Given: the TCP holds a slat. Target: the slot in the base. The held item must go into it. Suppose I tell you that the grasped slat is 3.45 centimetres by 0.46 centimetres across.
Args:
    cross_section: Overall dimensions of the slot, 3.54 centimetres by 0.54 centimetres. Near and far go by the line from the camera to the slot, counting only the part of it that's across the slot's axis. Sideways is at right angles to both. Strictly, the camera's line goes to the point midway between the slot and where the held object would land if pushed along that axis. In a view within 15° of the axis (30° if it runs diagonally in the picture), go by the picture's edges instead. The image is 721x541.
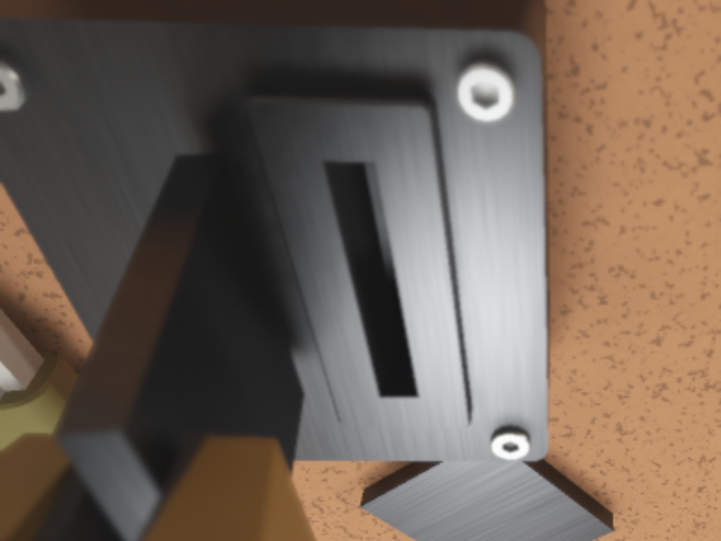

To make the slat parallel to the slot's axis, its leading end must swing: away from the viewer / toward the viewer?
toward
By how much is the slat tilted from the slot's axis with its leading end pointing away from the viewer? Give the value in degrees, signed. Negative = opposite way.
4
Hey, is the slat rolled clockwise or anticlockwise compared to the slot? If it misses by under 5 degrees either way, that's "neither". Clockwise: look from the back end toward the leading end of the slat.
neither
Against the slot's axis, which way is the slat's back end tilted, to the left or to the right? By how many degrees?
right, 6 degrees
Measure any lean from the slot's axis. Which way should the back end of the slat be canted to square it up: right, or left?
It should be canted left.
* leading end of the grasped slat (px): (249,289)
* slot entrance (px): (377,295)
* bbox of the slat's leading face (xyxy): [176, 151, 305, 395]
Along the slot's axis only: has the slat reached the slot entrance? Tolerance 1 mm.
yes
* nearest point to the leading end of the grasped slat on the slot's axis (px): (376,299)
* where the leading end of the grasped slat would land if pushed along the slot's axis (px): (251,285)
